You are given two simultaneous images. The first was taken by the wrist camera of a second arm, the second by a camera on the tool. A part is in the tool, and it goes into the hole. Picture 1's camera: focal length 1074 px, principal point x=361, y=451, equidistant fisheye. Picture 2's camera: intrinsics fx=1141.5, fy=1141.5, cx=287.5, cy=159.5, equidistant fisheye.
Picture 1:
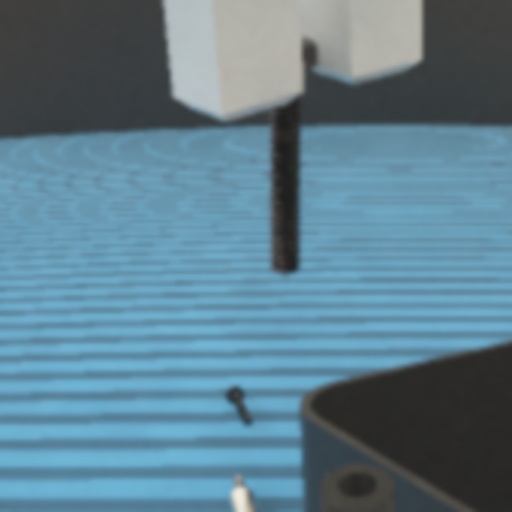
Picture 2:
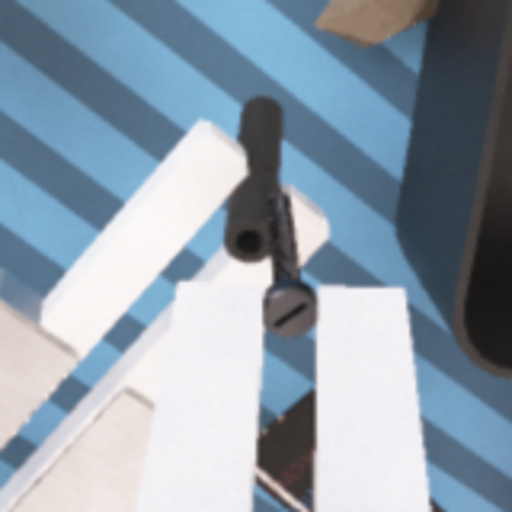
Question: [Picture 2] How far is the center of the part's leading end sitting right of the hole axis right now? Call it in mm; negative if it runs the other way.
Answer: 4.2
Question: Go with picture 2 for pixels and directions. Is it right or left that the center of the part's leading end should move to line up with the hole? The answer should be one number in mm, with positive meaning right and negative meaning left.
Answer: -4.2
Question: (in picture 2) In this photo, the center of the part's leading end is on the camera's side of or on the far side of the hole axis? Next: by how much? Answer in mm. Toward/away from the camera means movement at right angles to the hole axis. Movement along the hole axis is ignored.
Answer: 20.0 mm to the camera's side
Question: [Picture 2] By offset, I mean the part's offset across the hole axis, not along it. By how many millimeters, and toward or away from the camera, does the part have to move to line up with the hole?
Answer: 20.0 mm away from the camera.
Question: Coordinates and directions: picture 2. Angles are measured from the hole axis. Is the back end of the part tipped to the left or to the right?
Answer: right
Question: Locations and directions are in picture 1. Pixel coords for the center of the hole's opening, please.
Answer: x=357, y=484
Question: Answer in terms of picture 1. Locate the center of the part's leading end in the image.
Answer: x=285, y=269
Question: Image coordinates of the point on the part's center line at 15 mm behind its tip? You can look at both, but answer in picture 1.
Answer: x=285, y=159
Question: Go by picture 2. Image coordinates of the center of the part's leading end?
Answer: x=278, y=202
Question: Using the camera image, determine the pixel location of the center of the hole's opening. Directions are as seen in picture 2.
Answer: x=249, y=242
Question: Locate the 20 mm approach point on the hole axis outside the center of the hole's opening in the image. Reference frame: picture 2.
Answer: x=243, y=306
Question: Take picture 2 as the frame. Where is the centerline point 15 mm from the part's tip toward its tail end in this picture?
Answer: x=284, y=254
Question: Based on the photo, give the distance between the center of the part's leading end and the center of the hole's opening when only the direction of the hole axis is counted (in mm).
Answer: 20.9
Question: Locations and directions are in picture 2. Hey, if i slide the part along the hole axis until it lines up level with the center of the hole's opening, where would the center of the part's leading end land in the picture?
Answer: x=282, y=141
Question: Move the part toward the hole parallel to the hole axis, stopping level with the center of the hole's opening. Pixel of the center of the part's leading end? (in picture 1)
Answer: x=295, y=403
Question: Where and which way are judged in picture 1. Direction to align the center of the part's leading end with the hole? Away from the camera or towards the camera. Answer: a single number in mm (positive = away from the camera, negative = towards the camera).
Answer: -18.9
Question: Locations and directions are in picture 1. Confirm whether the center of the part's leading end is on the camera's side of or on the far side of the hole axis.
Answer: far side
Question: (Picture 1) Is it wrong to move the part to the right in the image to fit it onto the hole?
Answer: No
